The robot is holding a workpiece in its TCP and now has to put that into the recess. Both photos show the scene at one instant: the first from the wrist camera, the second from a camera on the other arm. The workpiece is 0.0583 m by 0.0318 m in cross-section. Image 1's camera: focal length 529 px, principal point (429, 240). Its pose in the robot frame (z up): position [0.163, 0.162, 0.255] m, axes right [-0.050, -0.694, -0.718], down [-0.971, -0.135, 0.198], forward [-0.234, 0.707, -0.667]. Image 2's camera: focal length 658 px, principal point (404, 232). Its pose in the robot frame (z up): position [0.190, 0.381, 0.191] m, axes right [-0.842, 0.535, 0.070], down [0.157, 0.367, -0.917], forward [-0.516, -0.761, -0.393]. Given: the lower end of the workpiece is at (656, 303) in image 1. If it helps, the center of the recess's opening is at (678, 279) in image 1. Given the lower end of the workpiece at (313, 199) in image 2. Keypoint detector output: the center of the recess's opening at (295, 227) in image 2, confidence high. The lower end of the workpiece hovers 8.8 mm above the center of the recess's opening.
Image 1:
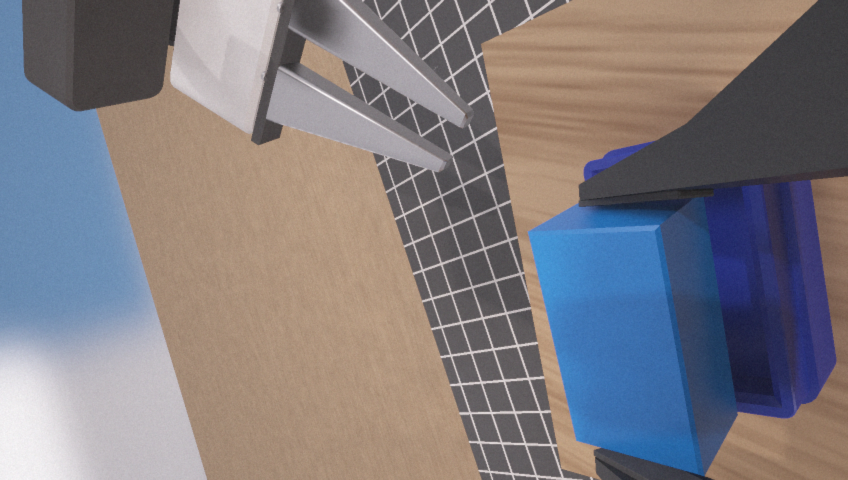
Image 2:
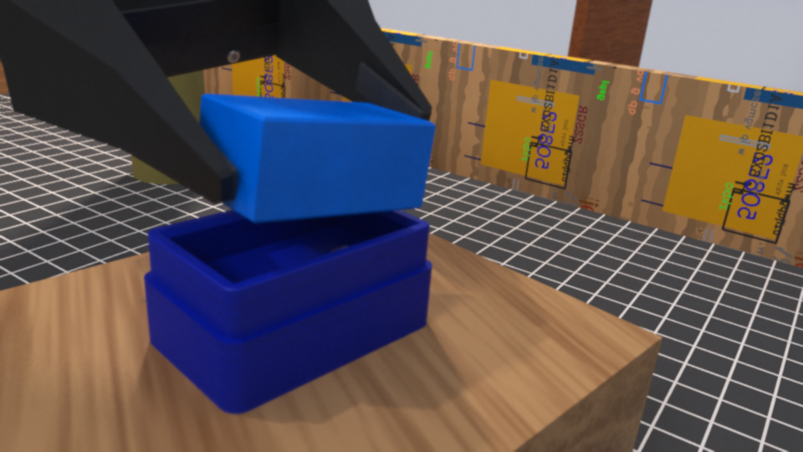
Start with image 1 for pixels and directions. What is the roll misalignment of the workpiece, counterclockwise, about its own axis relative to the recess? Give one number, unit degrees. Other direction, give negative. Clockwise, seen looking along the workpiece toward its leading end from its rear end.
-3

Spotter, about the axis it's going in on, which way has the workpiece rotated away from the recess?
Clockwise

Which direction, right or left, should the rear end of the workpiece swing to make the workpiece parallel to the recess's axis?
Left

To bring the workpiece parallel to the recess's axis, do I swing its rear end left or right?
Left

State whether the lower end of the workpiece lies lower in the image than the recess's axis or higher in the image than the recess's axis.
Lower

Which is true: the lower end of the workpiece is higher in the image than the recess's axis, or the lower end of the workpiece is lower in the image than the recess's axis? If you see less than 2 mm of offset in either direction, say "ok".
Lower

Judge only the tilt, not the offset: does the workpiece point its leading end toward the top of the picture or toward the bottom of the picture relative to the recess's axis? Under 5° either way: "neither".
Up

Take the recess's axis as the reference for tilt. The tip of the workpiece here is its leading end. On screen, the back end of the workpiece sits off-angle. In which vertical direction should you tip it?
Up
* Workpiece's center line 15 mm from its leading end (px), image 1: (631, 328)
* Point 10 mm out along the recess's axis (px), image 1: (662, 289)
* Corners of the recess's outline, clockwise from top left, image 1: (598, 176), (733, 151), (771, 399), (634, 381)
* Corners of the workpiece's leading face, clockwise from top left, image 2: (199, 189), (356, 181), (417, 208), (254, 223)
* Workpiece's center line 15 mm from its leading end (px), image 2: (319, 149)
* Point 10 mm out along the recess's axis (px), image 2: (296, 195)
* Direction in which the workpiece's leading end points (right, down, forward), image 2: [-0.16, 0.94, 0.29]
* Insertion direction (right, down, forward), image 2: [-0.07, 0.92, 0.39]
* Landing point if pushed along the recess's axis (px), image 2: (313, 227)
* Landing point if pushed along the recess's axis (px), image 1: (670, 294)
